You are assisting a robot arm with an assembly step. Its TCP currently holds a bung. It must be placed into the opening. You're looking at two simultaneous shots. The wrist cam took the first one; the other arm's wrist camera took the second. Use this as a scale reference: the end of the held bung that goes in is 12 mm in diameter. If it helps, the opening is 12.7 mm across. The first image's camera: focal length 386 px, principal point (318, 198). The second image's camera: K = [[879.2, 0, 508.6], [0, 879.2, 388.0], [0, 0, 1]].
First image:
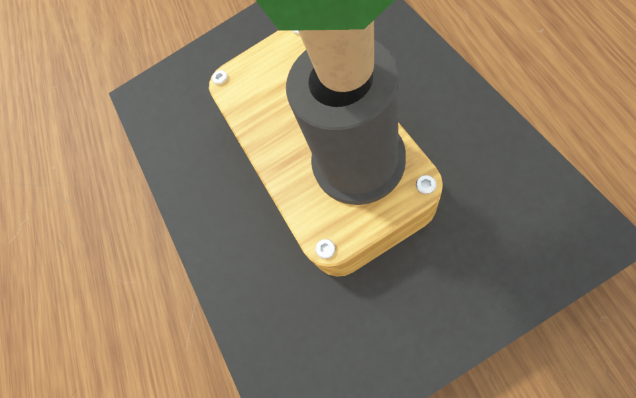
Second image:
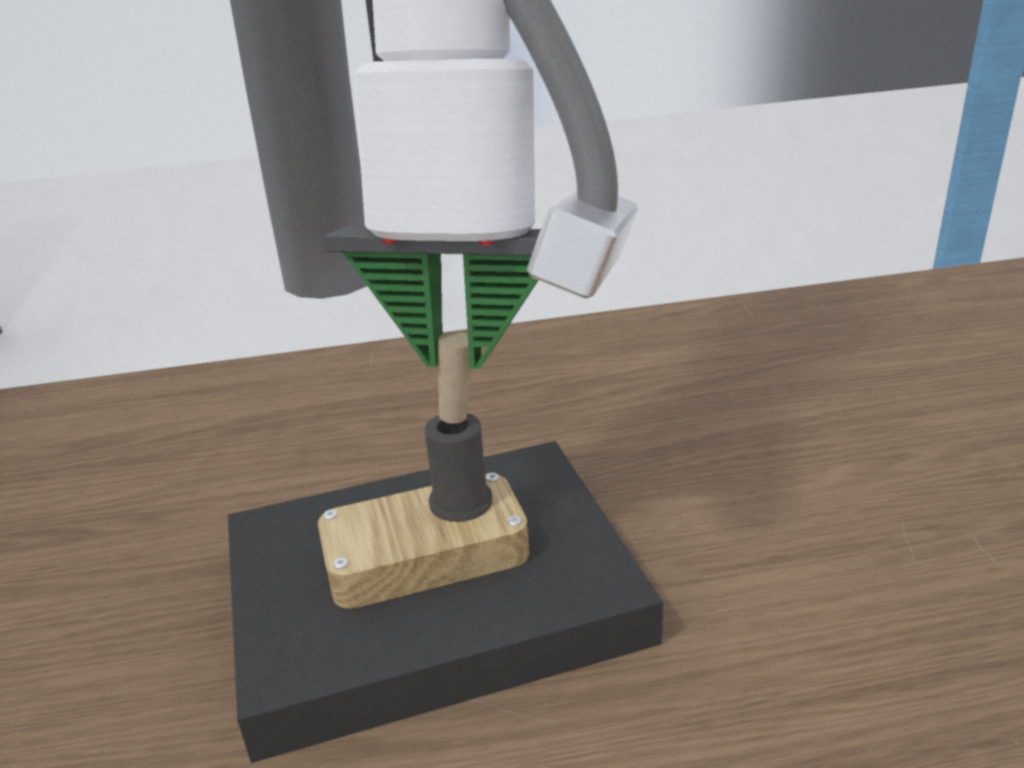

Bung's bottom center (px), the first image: (344, 65)
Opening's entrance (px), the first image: (340, 78)
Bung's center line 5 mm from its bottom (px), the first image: (341, 49)
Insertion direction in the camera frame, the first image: [0.19, 0.34, 0.92]
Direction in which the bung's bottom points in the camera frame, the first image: [0.18, 0.22, 0.96]
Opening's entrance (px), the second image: (452, 425)
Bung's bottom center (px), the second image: (452, 415)
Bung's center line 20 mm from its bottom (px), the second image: (454, 371)
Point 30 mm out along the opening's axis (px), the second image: (445, 357)
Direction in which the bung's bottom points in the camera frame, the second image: [-0.07, 0.85, 0.52]
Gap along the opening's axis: 3.9 mm
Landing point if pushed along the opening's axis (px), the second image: (453, 424)
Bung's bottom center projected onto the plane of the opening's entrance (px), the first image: (347, 78)

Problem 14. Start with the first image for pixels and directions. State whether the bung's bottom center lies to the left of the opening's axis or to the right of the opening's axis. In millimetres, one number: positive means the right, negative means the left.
1.3

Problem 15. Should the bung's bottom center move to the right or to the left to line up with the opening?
Left

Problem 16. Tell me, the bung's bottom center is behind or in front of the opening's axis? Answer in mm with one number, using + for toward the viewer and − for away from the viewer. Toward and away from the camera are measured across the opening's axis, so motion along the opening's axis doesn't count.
0.3

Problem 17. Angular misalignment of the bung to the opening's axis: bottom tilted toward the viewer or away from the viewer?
Away
